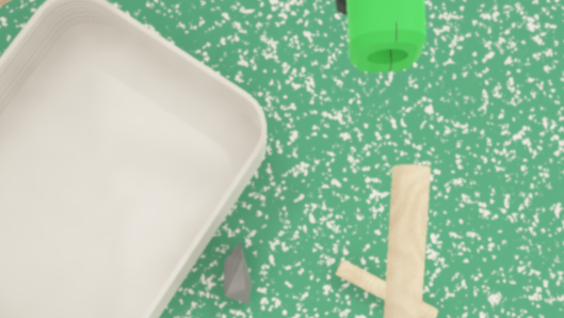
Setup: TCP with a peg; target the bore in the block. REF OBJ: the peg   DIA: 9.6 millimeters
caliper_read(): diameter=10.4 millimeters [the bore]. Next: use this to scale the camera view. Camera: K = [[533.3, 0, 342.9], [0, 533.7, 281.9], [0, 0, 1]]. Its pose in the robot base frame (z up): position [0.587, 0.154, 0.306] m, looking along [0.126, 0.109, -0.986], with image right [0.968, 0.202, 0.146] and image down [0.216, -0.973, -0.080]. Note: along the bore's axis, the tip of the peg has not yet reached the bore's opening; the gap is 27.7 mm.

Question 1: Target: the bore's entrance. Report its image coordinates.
(387, 56)
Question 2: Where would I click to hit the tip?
(411, 167)
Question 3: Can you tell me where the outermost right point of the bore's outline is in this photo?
(408, 54)
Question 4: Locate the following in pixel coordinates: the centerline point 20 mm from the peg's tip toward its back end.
(406, 246)
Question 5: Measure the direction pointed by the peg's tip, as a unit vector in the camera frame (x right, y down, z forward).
[0.05, -1.00, -0.06]
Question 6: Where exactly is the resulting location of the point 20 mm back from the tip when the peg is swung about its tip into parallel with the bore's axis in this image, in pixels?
(414, 246)
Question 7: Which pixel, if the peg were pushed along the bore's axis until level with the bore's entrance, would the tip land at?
(406, 57)
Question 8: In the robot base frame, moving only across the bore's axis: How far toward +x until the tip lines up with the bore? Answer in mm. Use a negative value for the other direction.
-4.9
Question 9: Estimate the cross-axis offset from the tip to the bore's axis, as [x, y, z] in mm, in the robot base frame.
[-4.9, -1.4, 0.2]
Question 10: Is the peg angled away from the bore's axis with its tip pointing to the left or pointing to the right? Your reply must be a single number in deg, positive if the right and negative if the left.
6
